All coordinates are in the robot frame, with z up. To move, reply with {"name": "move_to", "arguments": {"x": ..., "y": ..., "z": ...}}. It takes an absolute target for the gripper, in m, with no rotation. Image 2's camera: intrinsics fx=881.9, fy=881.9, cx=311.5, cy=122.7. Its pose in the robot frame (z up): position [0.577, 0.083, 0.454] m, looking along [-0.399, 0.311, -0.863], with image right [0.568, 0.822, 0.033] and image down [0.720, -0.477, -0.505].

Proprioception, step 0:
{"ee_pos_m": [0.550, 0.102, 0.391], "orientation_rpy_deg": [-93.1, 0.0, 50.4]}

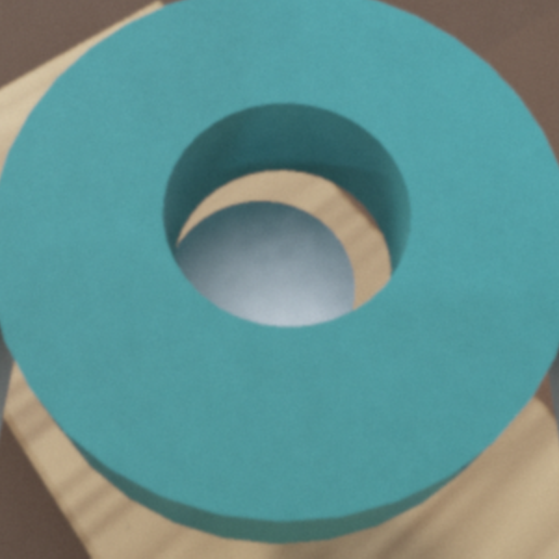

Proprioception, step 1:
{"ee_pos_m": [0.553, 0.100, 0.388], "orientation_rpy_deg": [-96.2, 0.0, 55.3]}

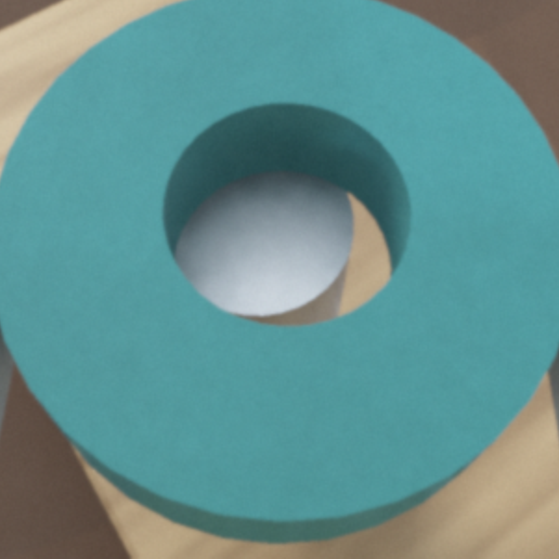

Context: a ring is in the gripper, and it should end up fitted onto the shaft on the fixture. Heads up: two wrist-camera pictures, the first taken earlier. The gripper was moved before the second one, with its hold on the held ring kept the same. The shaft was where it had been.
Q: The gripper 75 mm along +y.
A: {"name": "move_to", "arguments": {"x": 0.553, "y": 0.175, "z": 0.388}}
